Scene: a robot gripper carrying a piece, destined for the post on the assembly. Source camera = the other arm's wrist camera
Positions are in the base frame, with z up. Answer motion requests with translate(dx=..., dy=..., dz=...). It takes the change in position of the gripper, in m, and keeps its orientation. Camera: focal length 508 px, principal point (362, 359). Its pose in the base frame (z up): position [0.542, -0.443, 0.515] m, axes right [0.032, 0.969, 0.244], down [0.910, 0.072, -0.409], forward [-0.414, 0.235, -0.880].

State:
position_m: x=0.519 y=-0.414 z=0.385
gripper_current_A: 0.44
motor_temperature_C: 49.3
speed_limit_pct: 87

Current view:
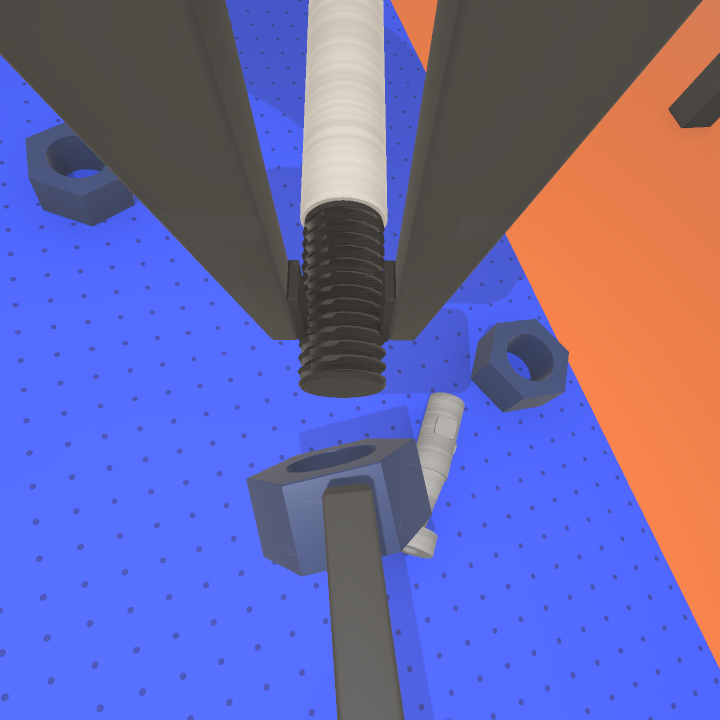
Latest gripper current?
0.44 A
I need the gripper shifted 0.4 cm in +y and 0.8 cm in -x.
translate(dx=-0.008, dy=0.004, dz=0.000)
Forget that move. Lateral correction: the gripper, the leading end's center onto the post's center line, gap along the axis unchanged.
translate(dx=0.000, dy=0.002, dz=0.002)
